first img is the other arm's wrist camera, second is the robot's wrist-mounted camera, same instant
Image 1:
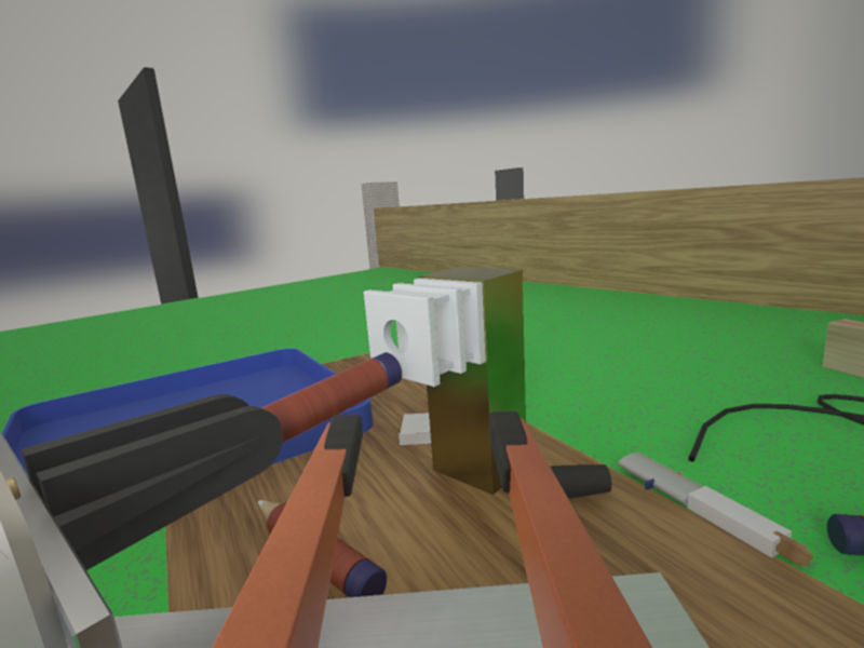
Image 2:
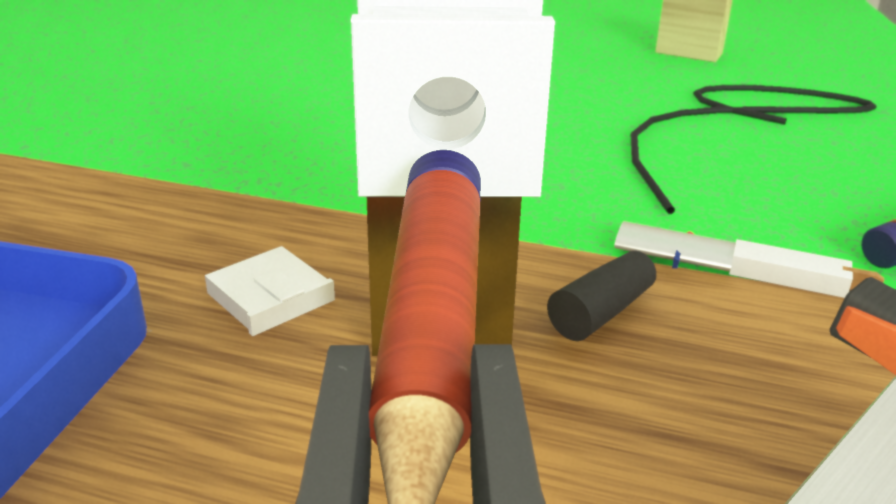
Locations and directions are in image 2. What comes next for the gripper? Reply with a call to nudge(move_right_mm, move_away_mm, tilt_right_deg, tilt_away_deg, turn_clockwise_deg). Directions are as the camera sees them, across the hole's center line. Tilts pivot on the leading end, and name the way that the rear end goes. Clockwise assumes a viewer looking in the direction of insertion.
nudge(1.3, -12.8, 5, -5, 0)

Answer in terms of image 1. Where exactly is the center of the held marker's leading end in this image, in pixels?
(392, 367)

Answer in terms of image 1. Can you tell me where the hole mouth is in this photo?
(395, 337)

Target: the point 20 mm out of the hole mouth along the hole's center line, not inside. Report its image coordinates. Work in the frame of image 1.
(359, 349)

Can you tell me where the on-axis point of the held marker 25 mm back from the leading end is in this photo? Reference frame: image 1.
(345, 390)

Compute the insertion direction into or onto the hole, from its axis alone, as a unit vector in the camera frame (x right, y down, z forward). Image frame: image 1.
[0.66, -0.23, 0.71]

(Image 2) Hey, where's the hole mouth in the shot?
(447, 113)

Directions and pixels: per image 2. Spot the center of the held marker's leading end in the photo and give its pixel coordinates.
(444, 178)

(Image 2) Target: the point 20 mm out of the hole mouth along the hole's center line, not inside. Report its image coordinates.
(450, 155)

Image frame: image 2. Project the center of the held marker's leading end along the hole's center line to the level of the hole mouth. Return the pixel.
(444, 172)

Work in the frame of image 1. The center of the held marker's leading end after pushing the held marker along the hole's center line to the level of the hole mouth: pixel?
(397, 365)

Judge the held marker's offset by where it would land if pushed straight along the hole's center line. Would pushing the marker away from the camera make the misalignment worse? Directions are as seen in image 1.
Yes
